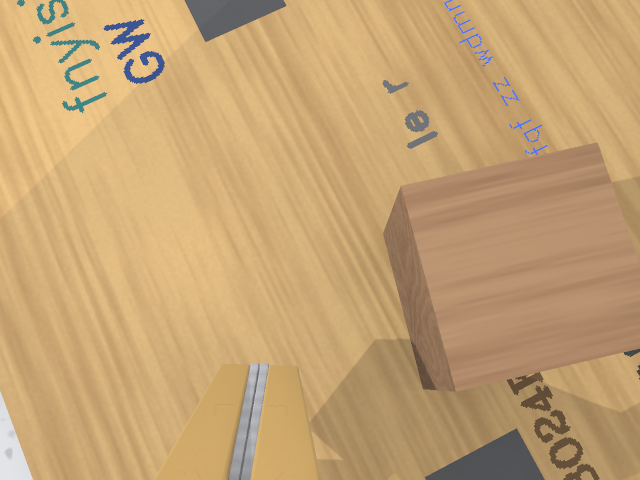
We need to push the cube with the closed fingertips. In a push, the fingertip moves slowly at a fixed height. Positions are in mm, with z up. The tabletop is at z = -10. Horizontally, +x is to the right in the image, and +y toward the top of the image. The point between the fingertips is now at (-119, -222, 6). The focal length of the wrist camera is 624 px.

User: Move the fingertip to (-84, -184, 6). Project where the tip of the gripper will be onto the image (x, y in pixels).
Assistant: (475, 172)

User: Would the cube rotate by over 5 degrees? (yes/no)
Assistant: yes

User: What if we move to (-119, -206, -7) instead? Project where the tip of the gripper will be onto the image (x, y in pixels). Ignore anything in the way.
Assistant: (270, 313)
